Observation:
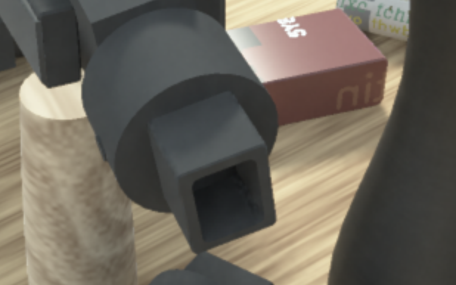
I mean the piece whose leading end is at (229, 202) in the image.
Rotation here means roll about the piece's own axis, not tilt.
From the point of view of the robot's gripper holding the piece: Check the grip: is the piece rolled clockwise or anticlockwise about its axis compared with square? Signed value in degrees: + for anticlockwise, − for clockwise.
-11
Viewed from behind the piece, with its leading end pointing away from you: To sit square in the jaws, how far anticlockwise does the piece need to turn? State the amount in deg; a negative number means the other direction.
+11
